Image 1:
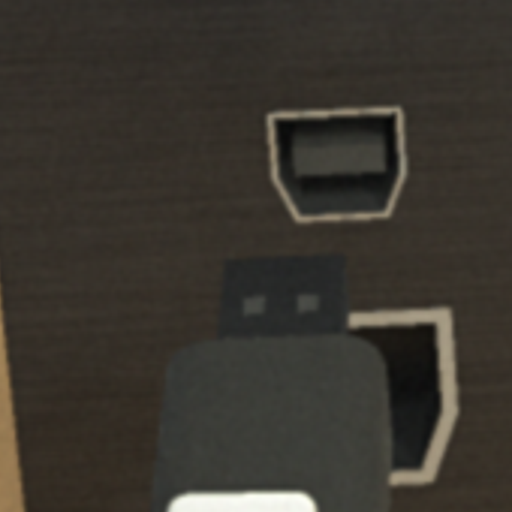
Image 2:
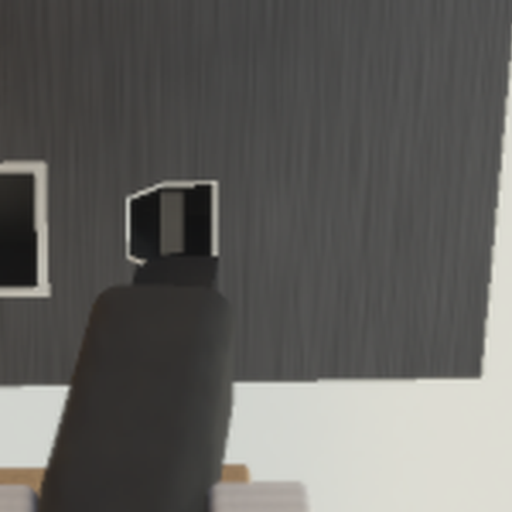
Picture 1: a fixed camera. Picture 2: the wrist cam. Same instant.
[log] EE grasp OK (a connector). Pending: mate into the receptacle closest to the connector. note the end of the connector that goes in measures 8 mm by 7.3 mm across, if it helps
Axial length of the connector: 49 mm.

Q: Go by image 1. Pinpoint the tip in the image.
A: [289, 298]

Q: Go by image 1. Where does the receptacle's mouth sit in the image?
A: [338, 164]

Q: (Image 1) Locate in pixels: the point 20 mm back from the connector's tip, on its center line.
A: [274, 482]

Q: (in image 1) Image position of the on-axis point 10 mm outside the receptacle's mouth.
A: [333, 230]

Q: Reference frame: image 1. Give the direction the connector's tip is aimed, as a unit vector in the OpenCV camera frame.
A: [-0.09, -0.53, 0.84]

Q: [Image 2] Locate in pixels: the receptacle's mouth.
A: [171, 227]

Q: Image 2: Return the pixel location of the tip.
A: [177, 294]

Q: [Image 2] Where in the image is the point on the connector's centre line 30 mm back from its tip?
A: [139, 464]

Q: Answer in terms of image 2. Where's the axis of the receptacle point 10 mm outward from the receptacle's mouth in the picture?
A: [174, 273]

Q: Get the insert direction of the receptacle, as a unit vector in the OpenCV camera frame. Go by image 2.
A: [0.08, -0.56, 0.83]

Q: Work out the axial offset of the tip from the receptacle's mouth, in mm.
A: 19.5 mm

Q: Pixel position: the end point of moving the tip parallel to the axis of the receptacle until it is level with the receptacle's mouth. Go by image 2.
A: [172, 202]

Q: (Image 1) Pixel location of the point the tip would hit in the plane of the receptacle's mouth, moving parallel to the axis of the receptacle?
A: [302, 166]

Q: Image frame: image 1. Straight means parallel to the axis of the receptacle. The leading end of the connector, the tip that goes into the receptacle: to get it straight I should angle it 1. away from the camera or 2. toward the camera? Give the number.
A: 1

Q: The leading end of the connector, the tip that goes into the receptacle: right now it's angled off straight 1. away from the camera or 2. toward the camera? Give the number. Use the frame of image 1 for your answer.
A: 2

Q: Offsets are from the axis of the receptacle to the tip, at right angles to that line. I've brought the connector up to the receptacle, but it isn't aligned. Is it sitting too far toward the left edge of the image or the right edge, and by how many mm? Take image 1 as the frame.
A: The left edge, 2.5 mm
